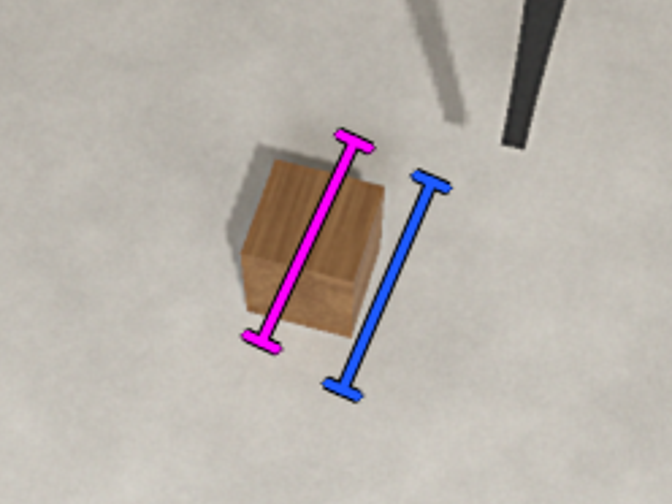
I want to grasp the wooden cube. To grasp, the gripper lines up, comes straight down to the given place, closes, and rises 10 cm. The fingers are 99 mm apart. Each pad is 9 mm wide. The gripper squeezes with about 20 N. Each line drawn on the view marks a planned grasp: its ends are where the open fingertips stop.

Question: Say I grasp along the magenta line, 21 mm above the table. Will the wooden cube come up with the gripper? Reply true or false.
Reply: true
